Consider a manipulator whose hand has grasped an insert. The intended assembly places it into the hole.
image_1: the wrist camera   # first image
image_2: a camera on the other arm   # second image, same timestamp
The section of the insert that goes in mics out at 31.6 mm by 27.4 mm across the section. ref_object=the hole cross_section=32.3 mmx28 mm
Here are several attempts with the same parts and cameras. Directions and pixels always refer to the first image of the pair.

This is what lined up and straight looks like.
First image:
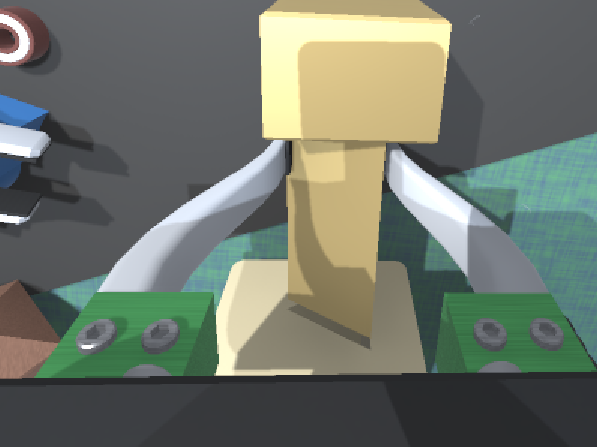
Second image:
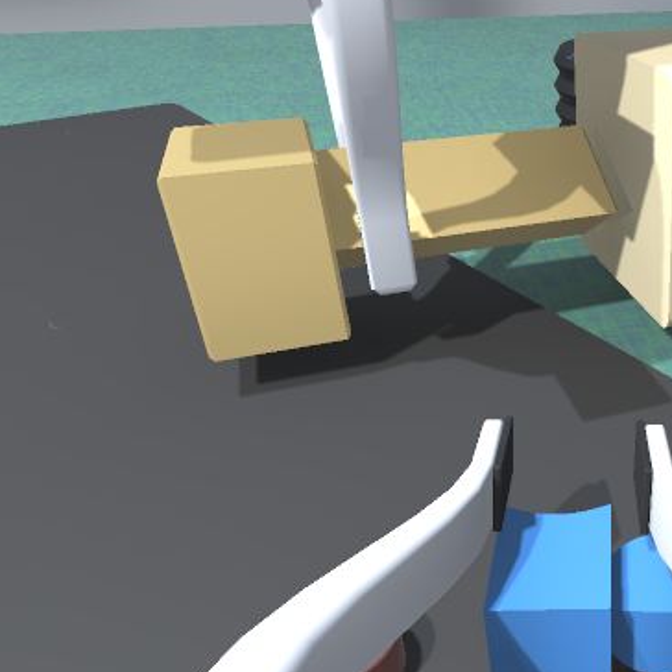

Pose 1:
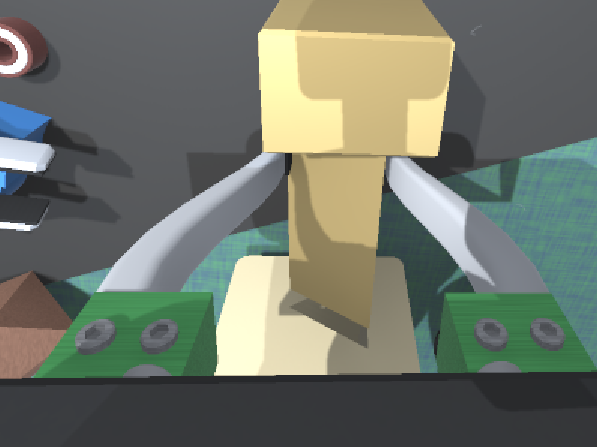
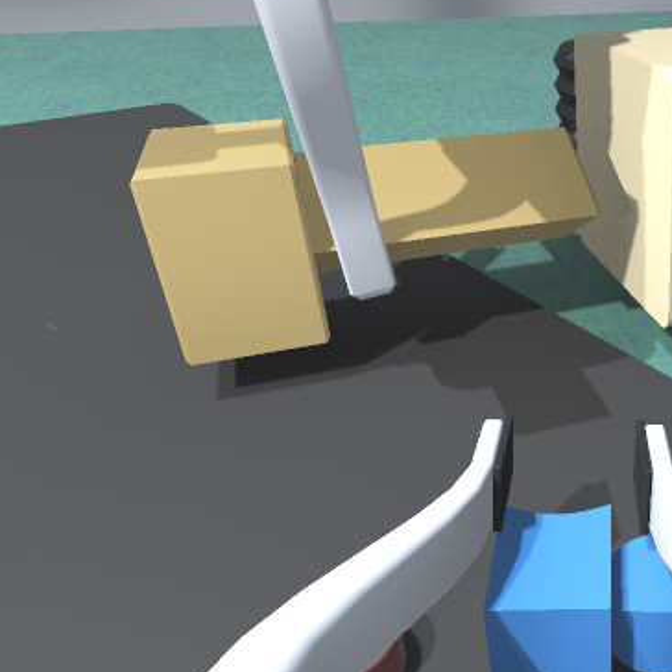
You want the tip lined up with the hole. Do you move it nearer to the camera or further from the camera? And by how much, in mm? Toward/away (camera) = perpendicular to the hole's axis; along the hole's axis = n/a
0.0 mm
